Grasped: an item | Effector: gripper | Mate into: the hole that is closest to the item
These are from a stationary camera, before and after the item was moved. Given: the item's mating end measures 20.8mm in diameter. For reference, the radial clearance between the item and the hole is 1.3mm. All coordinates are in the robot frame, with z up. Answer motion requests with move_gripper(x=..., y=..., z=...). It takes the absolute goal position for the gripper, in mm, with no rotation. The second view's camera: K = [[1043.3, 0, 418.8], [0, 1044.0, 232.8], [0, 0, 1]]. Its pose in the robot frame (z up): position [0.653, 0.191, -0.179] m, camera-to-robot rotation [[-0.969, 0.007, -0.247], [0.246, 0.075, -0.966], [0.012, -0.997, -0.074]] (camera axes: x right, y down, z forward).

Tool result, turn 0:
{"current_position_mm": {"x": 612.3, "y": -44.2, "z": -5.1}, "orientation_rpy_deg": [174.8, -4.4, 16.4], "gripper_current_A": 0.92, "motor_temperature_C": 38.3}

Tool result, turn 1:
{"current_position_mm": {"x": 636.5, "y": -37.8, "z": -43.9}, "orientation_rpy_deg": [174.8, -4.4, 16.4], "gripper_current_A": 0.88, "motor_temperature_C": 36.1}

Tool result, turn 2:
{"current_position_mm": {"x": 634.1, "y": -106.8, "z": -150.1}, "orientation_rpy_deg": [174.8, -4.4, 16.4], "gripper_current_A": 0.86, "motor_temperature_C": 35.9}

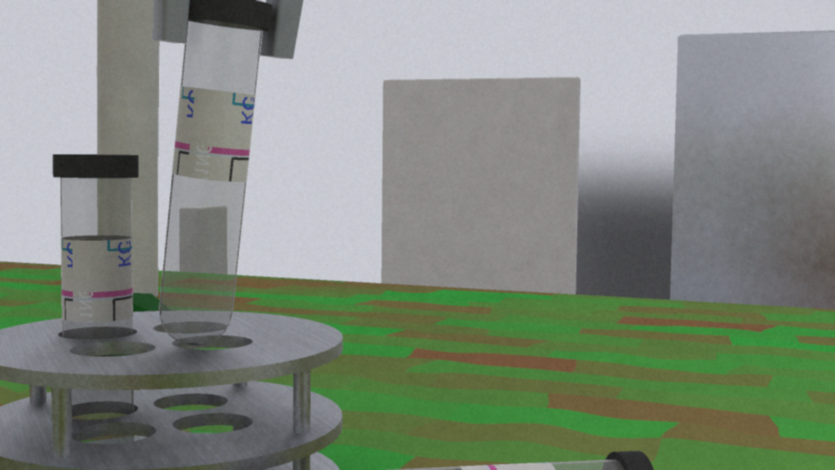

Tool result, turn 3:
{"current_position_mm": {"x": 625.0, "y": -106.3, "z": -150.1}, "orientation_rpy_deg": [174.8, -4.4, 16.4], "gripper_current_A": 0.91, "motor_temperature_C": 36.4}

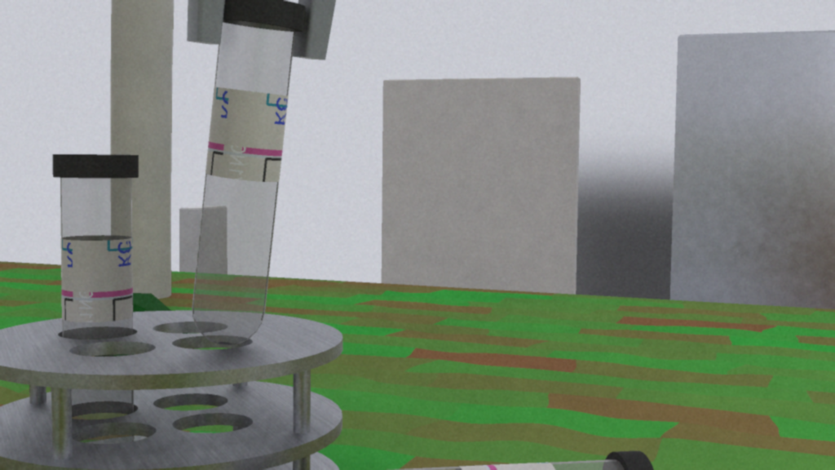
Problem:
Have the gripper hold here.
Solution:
move_gripper(x=625.0, y=-106.3, z=-150.1)
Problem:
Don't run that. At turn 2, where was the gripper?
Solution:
{"x": 634.1, "y": -106.8, "z": -150.1}
